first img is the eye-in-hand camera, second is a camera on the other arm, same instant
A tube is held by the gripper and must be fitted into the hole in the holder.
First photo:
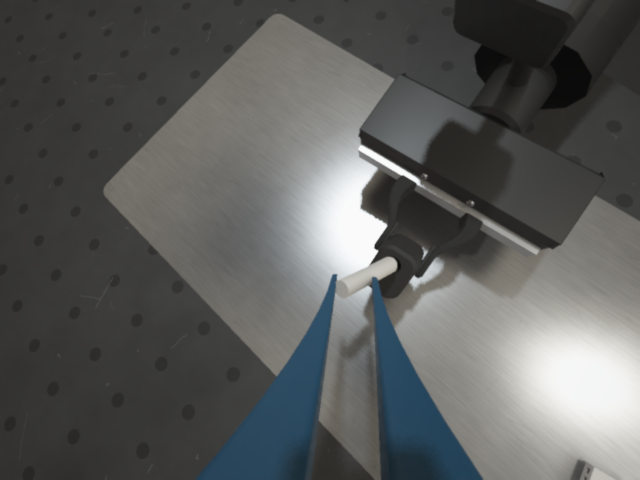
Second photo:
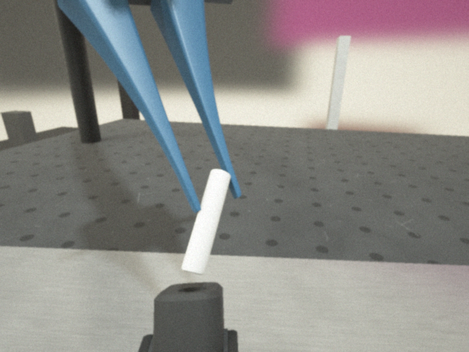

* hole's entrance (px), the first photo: (391, 265)
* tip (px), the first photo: (390, 264)
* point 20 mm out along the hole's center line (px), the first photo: (383, 277)
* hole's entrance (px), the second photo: (192, 289)
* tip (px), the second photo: (192, 272)
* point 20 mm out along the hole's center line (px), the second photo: (192, 240)
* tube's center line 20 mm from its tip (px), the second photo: (206, 225)
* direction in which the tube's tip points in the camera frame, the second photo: [-0.23, 0.89, -0.40]
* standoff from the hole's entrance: 7.1 mm
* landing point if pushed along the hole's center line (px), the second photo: (192, 290)
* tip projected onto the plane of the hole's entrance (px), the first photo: (393, 260)
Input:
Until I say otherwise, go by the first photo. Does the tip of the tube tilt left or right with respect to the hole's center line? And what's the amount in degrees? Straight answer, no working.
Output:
19° right
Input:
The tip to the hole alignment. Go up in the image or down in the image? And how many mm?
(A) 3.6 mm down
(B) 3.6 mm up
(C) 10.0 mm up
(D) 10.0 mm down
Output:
A
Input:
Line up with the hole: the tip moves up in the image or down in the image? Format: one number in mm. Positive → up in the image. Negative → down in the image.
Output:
-3.6
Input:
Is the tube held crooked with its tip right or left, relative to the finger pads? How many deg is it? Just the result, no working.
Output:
38° right
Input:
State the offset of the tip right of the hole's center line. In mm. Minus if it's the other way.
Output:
1.1
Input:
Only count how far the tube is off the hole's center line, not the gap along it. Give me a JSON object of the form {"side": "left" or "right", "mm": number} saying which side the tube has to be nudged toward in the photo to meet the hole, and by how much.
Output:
{"side": "left", "mm": 1.1}
